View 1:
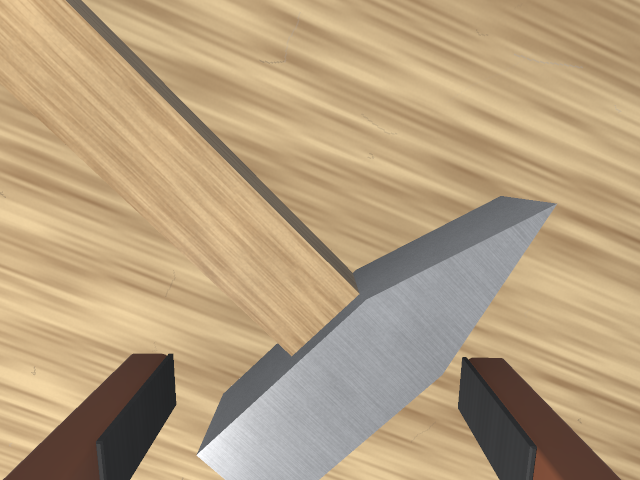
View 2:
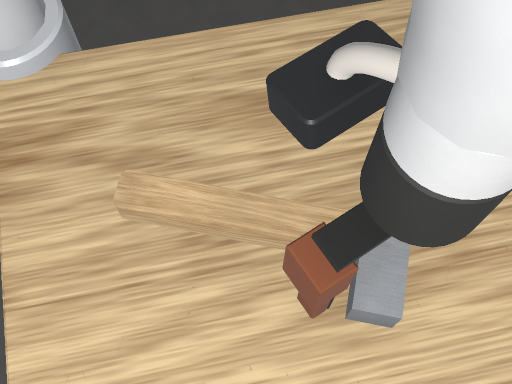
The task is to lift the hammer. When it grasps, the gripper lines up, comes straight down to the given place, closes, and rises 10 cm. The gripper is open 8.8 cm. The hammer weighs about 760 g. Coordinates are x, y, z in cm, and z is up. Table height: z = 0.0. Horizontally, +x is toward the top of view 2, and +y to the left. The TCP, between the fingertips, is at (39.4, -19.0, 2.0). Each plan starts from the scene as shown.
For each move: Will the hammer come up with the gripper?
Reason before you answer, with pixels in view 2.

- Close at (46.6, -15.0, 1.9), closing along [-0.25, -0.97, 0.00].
Open fingertips: (248, 145) and (371, 174)
Their height above the table: 1.9 cm
Way in: a finger hits the hammer at (379, 179).
Answer: No

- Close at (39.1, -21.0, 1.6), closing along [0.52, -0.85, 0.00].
Open fingertips: (349, 301) and (458, 233)
Their height above the table: 1.6 cm
Way in: a finger hits the hammer at (359, 308).
Answer: No
